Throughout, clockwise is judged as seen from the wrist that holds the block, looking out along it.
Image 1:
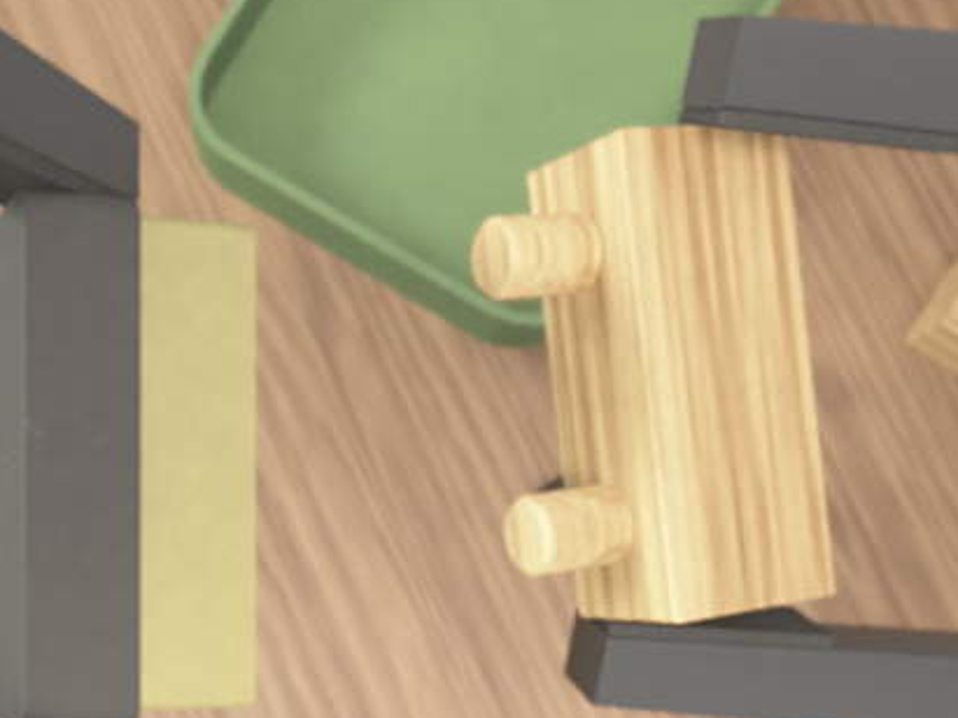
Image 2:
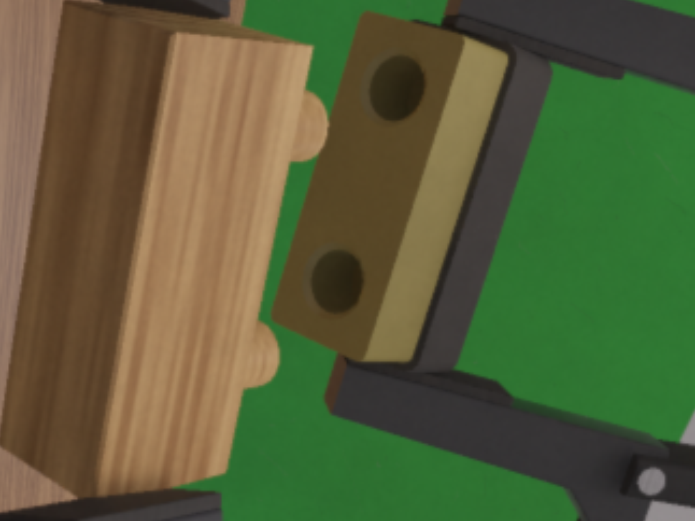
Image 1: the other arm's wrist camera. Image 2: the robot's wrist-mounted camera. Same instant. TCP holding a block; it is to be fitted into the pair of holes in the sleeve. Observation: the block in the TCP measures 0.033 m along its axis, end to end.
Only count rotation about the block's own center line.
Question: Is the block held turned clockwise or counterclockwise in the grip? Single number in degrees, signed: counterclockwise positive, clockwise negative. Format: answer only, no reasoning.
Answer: -20
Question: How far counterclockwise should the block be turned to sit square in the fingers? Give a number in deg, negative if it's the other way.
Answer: 20
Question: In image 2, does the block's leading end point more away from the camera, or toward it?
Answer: Away
